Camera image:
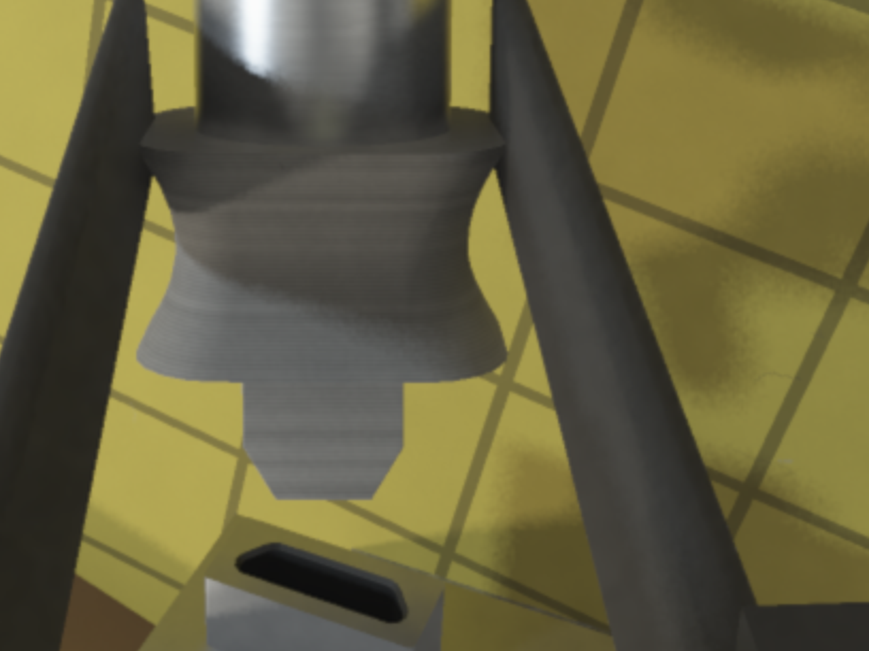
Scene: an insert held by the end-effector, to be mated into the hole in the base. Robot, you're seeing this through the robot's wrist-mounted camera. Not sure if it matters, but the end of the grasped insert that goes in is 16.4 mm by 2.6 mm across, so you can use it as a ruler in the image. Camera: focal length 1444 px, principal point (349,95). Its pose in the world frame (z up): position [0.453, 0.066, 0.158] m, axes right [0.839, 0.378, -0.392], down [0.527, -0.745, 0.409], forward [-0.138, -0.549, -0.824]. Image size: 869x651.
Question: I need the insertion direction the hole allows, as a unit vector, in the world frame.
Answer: [0.39, -0.92, 0.00]

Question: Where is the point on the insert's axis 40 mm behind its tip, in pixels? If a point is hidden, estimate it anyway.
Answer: (322,115)

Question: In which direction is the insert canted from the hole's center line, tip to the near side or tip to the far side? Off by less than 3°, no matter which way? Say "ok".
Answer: near side

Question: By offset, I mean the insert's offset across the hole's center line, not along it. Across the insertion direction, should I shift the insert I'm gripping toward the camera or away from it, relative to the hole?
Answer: I should shift it toward the camera.

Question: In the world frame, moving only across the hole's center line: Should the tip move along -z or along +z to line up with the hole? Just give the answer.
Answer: +z

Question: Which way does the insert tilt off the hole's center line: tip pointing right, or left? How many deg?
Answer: right, 1°

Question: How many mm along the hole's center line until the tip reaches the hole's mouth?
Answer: 9.9 mm

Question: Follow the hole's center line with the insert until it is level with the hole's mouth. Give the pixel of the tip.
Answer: (322,567)

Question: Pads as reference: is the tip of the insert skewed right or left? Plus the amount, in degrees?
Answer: left, 1°

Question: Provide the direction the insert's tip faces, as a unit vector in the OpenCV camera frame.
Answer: [0.00, 0.99, 0.16]

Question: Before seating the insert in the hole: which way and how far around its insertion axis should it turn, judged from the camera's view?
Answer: clockwise 22°

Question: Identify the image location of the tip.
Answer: (323,496)

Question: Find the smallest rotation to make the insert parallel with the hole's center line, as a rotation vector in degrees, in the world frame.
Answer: [15, 6, -8]

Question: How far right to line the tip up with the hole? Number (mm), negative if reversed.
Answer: 0.2

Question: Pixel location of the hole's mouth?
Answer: (324,579)

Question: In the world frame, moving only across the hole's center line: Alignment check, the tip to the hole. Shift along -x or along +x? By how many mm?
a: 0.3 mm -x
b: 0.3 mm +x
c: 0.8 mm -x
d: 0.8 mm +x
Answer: d
